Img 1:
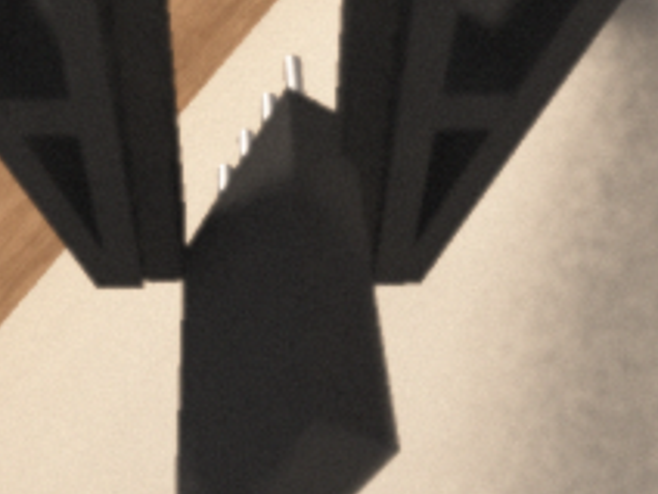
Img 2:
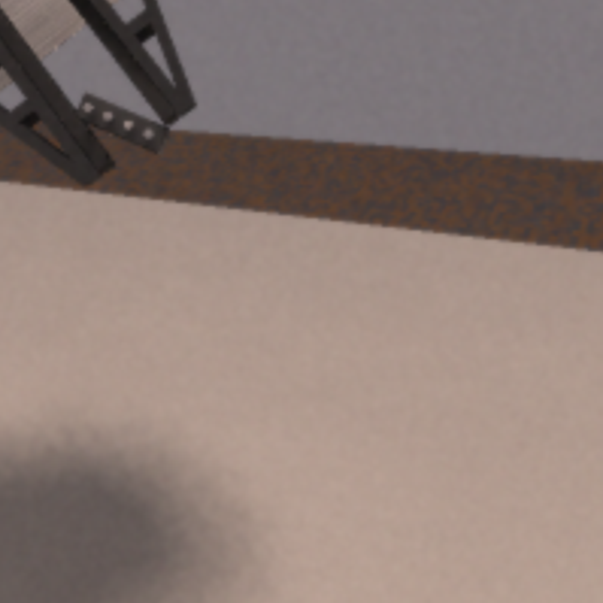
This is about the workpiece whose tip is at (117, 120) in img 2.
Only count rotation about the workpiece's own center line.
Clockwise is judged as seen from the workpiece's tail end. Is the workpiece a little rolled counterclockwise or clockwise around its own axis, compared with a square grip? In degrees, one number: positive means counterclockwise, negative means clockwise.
-30

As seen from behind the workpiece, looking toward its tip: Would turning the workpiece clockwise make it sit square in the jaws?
No

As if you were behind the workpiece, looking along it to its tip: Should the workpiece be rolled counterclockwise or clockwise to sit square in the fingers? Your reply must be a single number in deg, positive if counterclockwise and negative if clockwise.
30

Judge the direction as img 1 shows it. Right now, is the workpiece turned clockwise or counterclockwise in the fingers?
Clockwise
